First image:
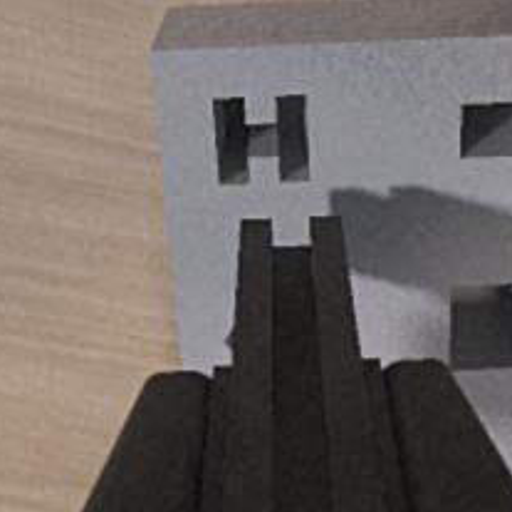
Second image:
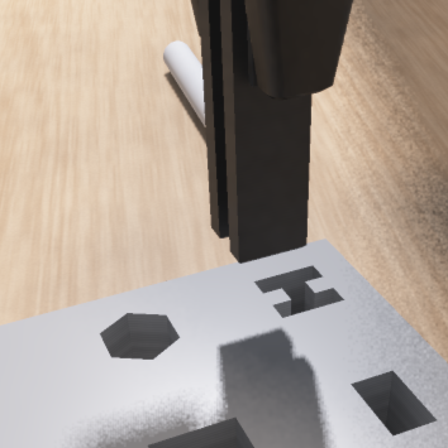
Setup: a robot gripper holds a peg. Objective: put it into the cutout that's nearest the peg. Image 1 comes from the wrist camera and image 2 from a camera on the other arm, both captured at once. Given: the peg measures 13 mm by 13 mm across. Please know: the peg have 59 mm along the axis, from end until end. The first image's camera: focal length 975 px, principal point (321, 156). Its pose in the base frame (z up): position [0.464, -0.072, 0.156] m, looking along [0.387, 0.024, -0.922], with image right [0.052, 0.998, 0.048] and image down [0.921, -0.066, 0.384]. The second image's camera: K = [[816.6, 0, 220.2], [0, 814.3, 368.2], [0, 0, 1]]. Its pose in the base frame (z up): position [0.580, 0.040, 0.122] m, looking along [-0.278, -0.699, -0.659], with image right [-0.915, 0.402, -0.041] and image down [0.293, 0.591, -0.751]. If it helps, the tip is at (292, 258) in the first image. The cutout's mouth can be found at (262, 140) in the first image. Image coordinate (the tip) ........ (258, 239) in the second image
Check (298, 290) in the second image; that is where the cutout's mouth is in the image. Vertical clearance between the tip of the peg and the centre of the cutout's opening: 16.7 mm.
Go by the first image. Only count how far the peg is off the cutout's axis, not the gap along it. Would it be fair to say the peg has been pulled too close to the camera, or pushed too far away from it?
pushed
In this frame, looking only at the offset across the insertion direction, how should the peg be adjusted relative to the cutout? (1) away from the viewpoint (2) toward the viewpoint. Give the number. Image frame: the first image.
2
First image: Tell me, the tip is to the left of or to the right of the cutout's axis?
Right
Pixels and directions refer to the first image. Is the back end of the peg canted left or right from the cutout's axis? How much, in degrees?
0°
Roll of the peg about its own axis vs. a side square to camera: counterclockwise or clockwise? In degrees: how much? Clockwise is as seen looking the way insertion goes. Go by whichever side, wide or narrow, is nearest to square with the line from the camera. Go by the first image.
0°
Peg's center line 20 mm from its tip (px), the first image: (295, 344)
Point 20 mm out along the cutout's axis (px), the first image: (261, 200)
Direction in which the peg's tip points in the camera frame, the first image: [-0.05, -0.38, 0.92]
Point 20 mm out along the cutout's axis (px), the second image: (300, 202)
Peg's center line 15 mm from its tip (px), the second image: (257, 163)
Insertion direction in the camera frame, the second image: [0.04, 0.75, 0.66]
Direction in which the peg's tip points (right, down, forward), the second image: [0.04, 0.75, 0.66]
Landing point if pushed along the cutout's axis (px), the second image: (259, 313)
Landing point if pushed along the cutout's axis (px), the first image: (290, 204)
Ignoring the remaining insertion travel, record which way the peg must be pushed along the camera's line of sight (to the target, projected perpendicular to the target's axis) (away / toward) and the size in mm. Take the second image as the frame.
Away, 7.6 mm
